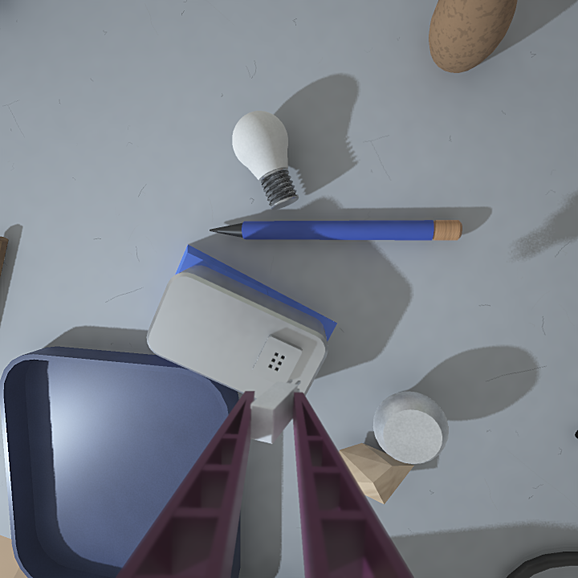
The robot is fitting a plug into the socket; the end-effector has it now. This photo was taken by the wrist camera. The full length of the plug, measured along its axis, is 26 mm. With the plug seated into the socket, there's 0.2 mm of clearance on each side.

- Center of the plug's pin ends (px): (294, 389)
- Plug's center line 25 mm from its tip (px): (262, 422)
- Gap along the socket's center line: 21.7 mm
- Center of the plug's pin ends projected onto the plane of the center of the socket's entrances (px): (295, 360)
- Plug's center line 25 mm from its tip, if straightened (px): (293, 439)
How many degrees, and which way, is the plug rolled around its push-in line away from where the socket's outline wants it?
23° counterclockwise.
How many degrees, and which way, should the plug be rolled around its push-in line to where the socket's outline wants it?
23° clockwise.
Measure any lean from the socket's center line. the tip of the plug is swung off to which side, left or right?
right
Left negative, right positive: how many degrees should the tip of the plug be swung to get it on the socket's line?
-18°
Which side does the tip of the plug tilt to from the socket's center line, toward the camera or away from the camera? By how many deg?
Away, 7°
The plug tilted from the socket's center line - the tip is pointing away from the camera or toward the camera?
Away
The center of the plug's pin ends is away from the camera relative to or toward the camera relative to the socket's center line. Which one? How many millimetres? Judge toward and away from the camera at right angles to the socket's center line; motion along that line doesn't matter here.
Toward, 1.1 mm
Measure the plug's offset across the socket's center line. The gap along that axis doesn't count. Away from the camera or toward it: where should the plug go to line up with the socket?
Away from it
